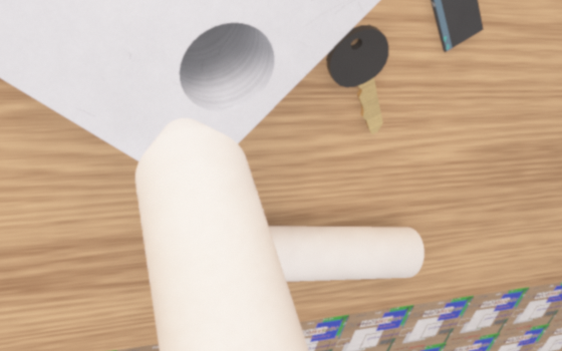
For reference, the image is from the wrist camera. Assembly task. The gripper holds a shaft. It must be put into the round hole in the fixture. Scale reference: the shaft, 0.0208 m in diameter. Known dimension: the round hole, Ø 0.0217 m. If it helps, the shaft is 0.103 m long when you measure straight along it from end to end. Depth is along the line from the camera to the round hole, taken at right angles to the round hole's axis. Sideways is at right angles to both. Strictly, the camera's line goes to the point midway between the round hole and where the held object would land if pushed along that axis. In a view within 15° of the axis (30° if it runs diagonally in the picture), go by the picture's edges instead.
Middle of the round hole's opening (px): [227, 68]
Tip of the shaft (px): [183, 136]
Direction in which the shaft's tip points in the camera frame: [-0.20, -0.65, 0.74]
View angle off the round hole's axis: 34 degrees
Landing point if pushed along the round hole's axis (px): [159, 83]

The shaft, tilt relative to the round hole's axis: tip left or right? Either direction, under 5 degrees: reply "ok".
Right

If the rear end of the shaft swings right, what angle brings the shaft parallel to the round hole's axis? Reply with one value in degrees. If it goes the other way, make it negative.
6

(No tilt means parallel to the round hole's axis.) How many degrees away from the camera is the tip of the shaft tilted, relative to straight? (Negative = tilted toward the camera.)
3°

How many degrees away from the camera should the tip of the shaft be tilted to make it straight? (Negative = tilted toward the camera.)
-3°
